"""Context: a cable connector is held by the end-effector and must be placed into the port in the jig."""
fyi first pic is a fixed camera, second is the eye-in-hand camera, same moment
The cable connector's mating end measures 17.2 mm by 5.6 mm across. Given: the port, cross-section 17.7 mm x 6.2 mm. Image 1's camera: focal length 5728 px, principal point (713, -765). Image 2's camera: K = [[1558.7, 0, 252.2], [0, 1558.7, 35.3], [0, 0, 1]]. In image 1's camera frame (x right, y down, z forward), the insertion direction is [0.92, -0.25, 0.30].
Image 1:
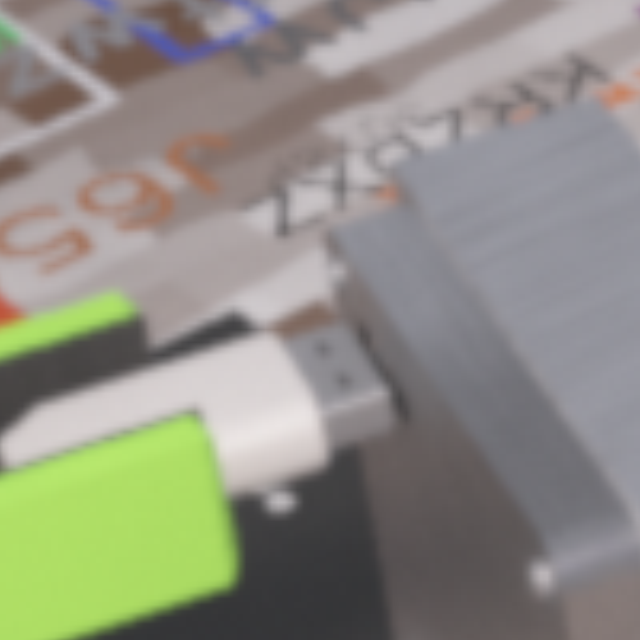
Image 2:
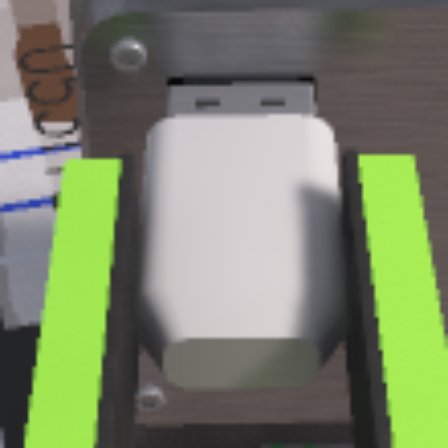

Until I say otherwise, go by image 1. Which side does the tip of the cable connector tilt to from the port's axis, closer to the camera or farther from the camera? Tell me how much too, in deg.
closer, 1°
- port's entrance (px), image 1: (383, 372)
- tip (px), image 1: (370, 374)
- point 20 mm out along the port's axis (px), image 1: (219, 425)
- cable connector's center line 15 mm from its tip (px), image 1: (247, 414)
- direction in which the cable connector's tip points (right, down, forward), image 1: [0.92, -0.25, 0.29]
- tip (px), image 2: (240, 102)
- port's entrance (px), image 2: (241, 97)
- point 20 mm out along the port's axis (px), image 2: (243, 202)
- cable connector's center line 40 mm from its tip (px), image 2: (241, 341)
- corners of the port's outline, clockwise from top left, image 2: (165, 76), (316, 74), (315, 116), (167, 119)
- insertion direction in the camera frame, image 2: [-0.02, -0.54, 0.84]
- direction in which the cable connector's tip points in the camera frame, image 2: [-0.01, -0.54, 0.84]
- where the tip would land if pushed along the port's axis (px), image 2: (240, 95)
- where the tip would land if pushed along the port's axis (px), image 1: (382, 370)
